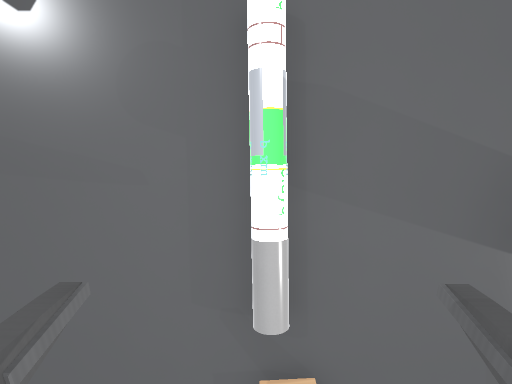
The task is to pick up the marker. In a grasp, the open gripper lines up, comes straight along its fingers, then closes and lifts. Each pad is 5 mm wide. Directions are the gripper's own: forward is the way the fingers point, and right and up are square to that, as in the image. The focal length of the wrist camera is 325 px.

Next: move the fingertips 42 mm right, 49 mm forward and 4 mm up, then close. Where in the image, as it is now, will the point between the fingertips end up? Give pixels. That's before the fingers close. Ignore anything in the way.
(356, 213)

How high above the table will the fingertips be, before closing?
4 mm

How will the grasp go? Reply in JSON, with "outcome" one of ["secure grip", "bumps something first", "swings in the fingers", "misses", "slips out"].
{"outcome": "secure grip"}

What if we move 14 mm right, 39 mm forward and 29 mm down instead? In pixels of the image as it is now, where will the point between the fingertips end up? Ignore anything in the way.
(293, 289)

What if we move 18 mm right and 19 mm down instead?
(317, 337)

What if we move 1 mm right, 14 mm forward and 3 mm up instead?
(264, 255)

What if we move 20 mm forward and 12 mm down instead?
(261, 281)

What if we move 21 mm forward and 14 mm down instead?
(261, 284)

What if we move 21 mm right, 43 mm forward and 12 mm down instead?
(308, 252)
